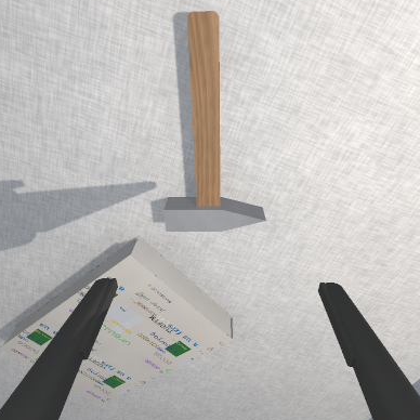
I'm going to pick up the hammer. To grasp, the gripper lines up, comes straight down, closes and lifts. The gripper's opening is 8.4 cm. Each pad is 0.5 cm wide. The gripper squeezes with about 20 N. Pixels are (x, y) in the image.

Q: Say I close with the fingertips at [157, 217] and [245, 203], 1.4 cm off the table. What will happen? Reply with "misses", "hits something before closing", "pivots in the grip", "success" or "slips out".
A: success
